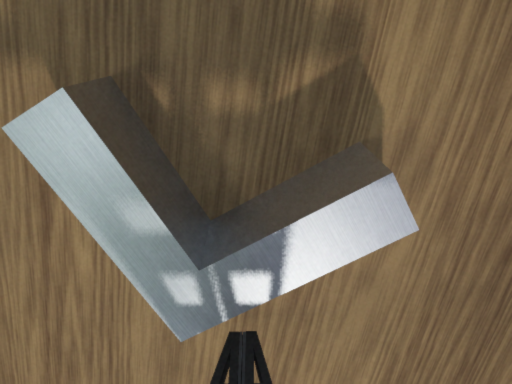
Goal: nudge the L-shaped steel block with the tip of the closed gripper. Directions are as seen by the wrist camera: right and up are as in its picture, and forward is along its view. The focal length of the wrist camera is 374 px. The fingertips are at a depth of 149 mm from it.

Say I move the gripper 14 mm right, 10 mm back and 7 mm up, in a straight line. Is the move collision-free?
Yes

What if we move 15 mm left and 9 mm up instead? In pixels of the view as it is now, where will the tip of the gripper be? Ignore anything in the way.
[206, 314]
